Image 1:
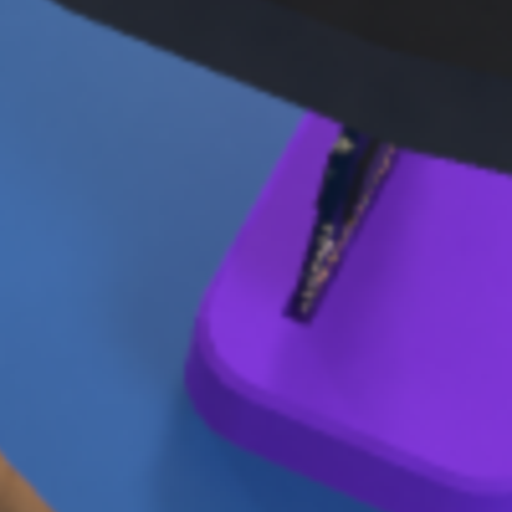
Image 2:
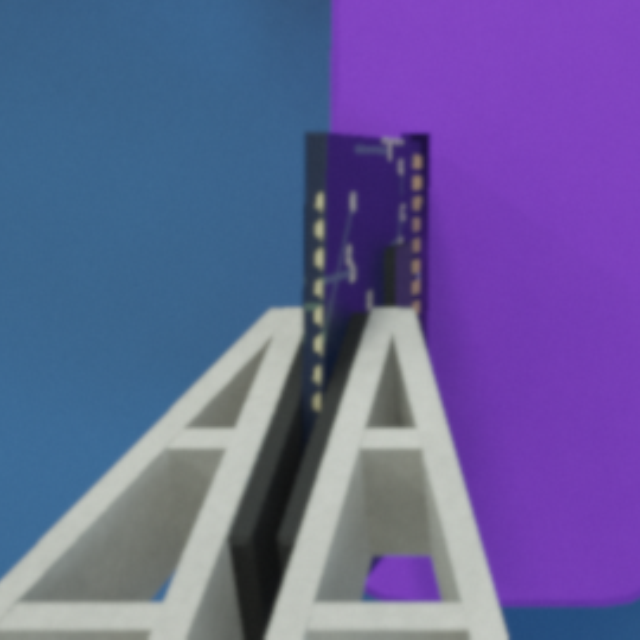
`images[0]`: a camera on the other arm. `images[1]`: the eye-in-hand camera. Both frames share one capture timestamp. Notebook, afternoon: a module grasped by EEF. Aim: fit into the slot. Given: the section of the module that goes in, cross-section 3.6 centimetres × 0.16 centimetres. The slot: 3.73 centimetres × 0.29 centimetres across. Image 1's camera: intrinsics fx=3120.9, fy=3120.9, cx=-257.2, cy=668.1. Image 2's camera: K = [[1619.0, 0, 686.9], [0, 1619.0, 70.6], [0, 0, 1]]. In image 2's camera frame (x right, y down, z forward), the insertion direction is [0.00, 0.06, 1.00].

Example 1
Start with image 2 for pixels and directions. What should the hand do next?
It's lined up and straight, so slide it straight in.
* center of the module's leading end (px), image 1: [375, 167]
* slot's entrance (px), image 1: [373, 174]
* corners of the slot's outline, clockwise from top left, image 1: [434, 30], [462, 41], [308, 327], [279, 315]
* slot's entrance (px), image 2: [413, 322]
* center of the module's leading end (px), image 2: [411, 326]
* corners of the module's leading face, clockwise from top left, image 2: [404, 141], [421, 141], [417, 514], [401, 514]
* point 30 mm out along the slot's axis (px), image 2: [349, 357]
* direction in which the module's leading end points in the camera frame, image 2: [0.00, 0.06, 1.00]
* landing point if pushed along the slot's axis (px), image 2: [413, 325]
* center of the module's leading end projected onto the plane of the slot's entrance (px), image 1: [372, 177]
